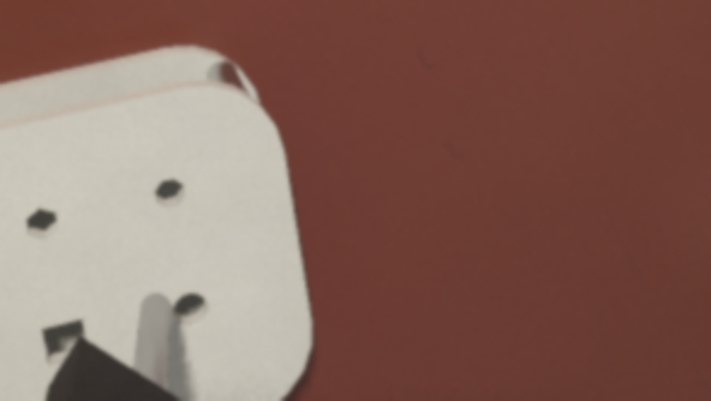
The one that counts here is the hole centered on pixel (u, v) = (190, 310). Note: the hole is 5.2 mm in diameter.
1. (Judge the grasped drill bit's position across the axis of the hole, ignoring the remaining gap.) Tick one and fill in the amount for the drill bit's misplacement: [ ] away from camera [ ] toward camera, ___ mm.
Toward camera, 7 mm

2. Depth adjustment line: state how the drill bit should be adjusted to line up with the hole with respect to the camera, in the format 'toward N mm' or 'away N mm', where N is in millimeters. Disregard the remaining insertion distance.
away 7 mm

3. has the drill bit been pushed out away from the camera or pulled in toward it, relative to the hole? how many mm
pulled in toward the camera, 7 mm

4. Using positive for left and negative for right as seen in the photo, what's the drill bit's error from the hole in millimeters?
+5 mm

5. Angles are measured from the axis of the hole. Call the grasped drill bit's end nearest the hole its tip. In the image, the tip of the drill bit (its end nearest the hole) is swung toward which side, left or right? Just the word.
right

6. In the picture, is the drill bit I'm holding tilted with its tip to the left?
No

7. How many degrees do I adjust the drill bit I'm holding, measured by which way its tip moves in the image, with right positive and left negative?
-9°

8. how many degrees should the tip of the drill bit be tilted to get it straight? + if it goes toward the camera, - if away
+8°

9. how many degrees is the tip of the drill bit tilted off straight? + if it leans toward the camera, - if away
-8°
